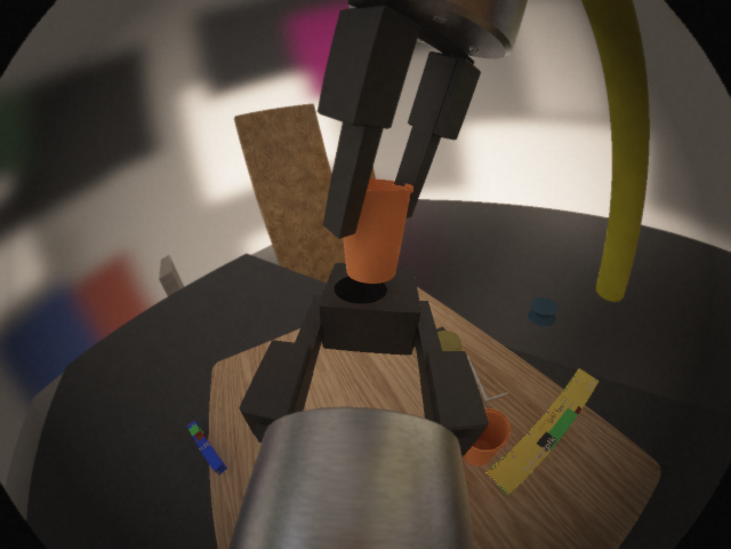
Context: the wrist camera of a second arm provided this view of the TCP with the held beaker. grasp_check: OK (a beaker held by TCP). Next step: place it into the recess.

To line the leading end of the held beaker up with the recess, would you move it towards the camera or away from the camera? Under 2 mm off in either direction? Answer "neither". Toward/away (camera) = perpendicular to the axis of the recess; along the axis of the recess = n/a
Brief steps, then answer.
Tip at [371, 270], recess at [360, 288]
Gap along the axis ≈ 8.1 mm
Pushed straight in, it lands at [370, 281]
Its miss has a component of 7.0 px away from the camera
Scale that way ≈ 0.81 px/mm
Offset = 7.0 / 0.81 = 8.6 mm
=> towards
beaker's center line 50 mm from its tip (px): [374, 193]
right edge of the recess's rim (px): [387, 289]
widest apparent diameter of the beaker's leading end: 49 px
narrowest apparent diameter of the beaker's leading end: 23 px
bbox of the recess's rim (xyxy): [334, 275, 386, 303]
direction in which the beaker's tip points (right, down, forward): [-0.02, 0.86, 0.51]
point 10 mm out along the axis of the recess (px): [360, 274]
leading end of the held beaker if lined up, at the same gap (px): [360, 277]
